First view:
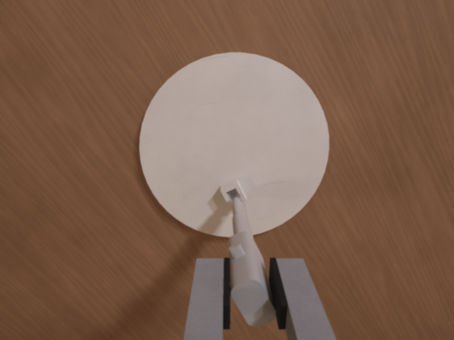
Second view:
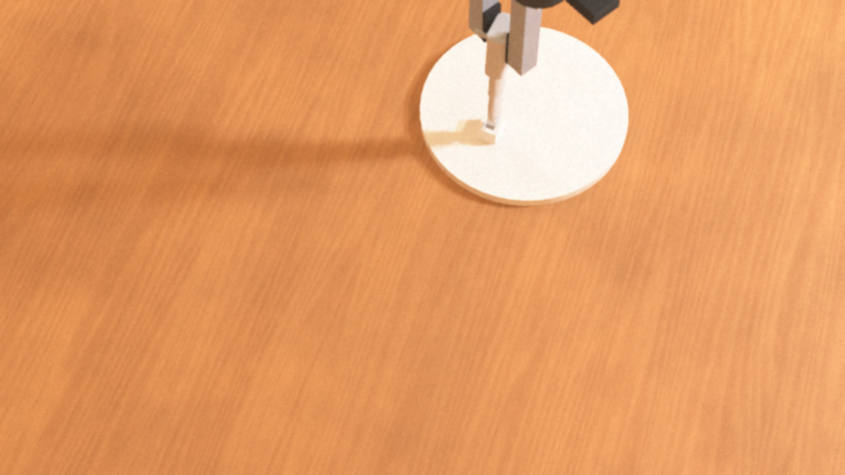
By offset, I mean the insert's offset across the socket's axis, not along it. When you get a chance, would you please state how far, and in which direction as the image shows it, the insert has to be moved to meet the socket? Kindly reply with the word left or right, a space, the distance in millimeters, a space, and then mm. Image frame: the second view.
left 1 mm
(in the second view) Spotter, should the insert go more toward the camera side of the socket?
No
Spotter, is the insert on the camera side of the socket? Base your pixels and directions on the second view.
Yes
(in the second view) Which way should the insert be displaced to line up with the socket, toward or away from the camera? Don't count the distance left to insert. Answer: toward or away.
away
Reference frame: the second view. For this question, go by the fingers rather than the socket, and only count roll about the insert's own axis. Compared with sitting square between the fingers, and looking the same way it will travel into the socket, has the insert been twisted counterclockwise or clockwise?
counterclockwise
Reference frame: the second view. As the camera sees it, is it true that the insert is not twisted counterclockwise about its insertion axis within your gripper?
No
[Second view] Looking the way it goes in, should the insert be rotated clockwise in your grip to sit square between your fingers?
Yes
